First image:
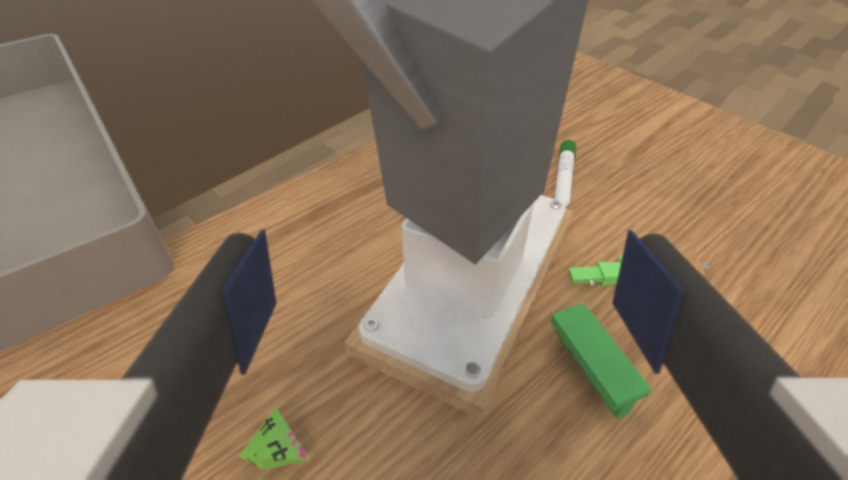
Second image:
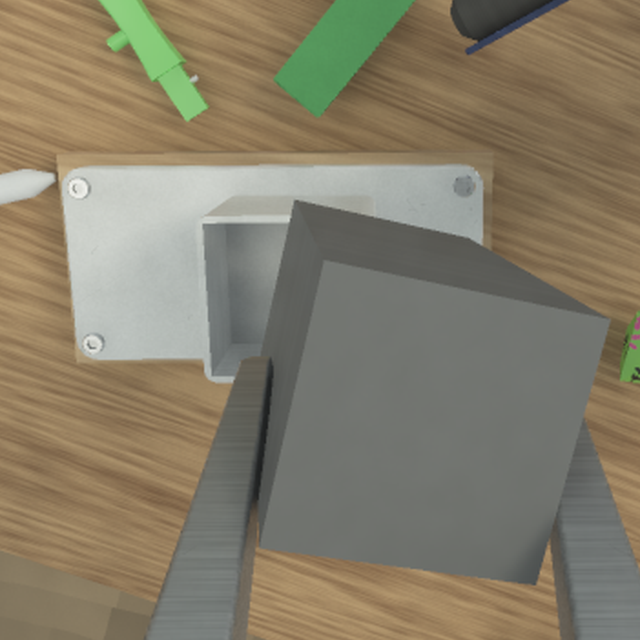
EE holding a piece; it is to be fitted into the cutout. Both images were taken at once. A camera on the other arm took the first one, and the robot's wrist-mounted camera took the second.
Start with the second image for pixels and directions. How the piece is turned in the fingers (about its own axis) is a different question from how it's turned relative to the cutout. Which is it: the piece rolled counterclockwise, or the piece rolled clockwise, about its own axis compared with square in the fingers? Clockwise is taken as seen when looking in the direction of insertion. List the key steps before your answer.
Across its tip, its midline runs from (275, 287) to (447, 321)
Square in the fingers, that would run from (273, 309) to (449, 301)
So it's rolled about 14° clockwise
Answer: clockwise

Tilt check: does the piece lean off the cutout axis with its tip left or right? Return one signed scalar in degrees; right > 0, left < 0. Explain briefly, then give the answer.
Tip at (363, 305)
50 mm back along its center line: (403, 374)
If it were straight, that would be at (349, 388)
The difference has a component of 46.0 px right
At about 6.31 px/mm, that's 46.0 / 6.31 = 7.3 mm
Its rear end leans asin(7.3 / 50) = 8° that way, so its tip points left
Answer: -8

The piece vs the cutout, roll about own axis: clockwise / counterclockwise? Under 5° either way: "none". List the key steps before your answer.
Across its tip, its midline runs from (275, 287) to (447, 321)
Matched to the cutout, that would run from (273, 309) to (449, 301)
So it's rolled about 14° clockwise
Answer: clockwise

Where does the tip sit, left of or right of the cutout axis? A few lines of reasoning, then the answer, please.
Tip at (363, 305), cutout at (286, 300)
Gap along the axis ≈ 24.6 mm
Pushed straight in, it lands at (367, 278)
Its miss has a component of 69.3 px right
Scale that way ≈ 4.11 px/mm
Offset = 69.3 / 4.11 = 16.9 mm
Answer: right

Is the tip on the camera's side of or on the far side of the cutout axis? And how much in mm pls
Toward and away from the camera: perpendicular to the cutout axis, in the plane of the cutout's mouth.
12.0 mm to the camera's side

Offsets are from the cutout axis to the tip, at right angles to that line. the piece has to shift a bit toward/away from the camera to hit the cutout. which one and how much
away, 12.0 mm

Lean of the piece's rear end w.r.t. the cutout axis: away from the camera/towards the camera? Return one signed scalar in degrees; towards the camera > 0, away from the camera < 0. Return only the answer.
6

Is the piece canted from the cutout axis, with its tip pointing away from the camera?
yes
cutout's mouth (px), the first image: (469, 211)
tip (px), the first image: (465, 198)
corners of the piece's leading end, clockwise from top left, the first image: (386, 204), (457, 142), (544, 191), (475, 265)
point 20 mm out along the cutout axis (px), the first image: (473, 172)
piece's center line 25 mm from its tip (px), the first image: (467, 144)
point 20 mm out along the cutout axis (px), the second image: (274, 324)
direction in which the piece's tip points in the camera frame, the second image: [-0.17, -0.19, 0.97]
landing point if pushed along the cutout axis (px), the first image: (462, 247)

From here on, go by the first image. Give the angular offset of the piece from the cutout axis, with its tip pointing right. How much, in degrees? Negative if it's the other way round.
1

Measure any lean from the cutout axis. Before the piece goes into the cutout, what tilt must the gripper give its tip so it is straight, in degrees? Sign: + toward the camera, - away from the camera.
+10°

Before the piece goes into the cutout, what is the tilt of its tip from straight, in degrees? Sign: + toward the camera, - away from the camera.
-10°
